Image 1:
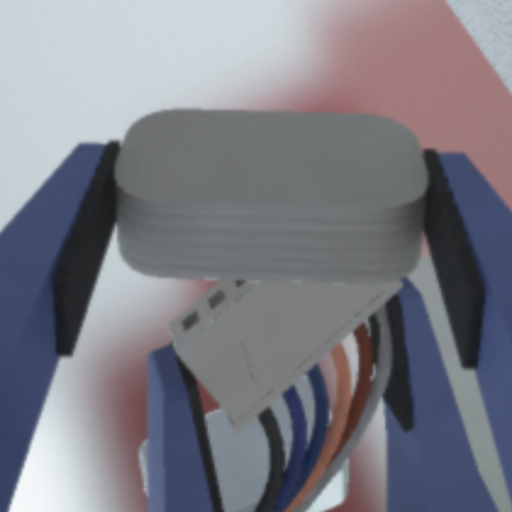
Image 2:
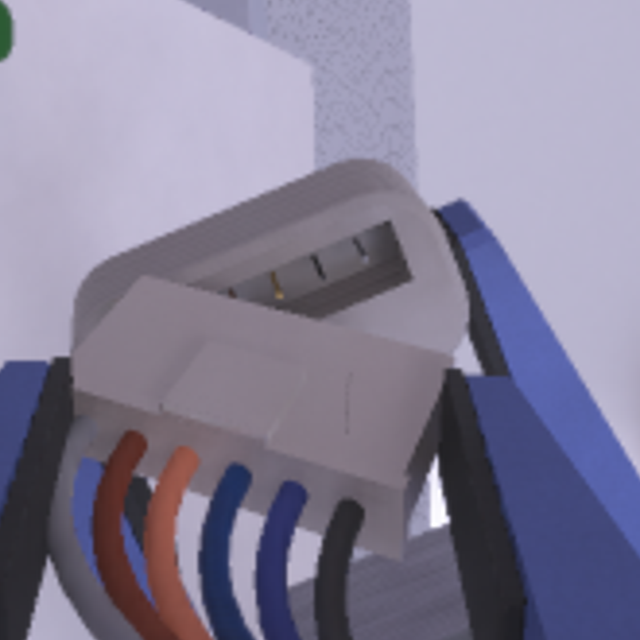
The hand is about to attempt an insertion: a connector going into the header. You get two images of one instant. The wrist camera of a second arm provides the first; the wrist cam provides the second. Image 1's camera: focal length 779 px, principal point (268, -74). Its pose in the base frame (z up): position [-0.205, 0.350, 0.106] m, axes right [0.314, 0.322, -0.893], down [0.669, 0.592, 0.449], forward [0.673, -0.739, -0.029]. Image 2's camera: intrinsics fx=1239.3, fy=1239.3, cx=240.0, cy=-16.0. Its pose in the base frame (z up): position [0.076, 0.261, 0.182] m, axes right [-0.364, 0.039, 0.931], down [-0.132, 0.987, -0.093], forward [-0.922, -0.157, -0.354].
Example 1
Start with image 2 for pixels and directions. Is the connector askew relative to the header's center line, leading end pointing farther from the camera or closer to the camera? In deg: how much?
4 degrees closer
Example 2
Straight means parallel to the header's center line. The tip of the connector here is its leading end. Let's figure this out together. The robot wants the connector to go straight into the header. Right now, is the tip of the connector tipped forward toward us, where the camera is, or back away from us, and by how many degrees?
Forward toward us, 4 degrees.
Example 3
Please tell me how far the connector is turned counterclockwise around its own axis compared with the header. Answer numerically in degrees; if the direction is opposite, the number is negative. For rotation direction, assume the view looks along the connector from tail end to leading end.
-22
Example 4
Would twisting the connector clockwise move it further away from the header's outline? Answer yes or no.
Yes
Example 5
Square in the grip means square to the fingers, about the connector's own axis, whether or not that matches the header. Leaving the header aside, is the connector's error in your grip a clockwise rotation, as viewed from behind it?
No
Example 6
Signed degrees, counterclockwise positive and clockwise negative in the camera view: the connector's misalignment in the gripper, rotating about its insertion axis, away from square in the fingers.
2°
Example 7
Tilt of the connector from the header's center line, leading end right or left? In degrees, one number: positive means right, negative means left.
+33
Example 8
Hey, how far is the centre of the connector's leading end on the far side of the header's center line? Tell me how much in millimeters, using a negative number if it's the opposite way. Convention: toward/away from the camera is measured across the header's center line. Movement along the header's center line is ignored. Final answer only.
-0.8
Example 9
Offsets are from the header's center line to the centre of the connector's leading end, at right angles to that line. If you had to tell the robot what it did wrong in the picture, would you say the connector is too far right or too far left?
I'd say it's too far right.
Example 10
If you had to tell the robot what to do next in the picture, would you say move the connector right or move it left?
I'd say move it left.
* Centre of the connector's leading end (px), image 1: (255, 266)
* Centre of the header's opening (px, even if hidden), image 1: (270, 212)
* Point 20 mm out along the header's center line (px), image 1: (268, 299)
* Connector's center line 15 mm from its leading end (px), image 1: (297, 320)
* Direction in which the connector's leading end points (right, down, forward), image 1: [-0.53, -0.81, -0.26]
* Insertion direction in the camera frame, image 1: [0.02, -0.95, -0.32]
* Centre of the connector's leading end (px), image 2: (292, 341)
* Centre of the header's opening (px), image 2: (259, 309)
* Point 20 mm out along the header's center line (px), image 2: (281, 384)
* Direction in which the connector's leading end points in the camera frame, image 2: [0.41, -0.35, 0.84]
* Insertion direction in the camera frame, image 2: [-0.11, -0.16, 0.98]
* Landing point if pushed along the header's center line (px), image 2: (277, 297)
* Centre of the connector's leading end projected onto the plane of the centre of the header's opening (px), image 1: (256, 210)
